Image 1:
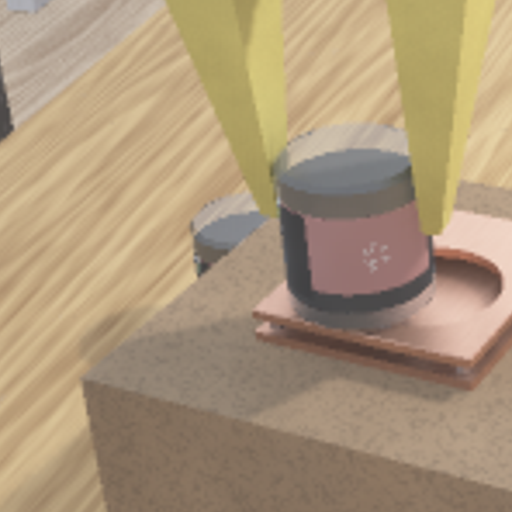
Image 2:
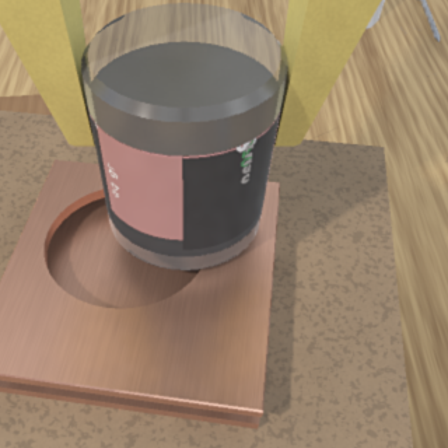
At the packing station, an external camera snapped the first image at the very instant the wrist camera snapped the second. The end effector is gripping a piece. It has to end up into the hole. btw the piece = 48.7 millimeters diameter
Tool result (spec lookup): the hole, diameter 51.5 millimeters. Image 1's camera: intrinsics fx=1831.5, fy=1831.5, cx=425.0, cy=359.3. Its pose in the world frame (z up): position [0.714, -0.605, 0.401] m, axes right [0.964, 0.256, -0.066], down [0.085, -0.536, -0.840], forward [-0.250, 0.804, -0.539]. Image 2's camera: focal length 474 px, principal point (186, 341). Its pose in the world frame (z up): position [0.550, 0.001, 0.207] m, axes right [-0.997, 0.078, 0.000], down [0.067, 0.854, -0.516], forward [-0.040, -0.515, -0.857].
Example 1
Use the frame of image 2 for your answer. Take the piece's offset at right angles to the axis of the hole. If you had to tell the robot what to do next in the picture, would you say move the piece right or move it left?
I'd say move it left.

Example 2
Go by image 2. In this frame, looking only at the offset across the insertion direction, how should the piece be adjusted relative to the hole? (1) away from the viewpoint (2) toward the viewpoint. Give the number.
2

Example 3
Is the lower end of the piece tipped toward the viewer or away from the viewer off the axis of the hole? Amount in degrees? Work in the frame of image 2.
0°
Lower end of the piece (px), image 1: (363, 295)
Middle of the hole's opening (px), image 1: (426, 285)
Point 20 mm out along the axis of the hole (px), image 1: (422, 232)
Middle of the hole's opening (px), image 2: (126, 241)
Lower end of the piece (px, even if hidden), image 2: (184, 215)
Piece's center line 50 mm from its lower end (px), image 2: (184, 58)
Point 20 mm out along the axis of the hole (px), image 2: (118, 191)
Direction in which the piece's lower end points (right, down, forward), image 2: [0.00, 0.52, 0.86]
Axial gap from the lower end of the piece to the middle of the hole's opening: 0 mm
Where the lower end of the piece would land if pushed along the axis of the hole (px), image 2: (184, 216)
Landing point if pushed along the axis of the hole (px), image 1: (363, 295)
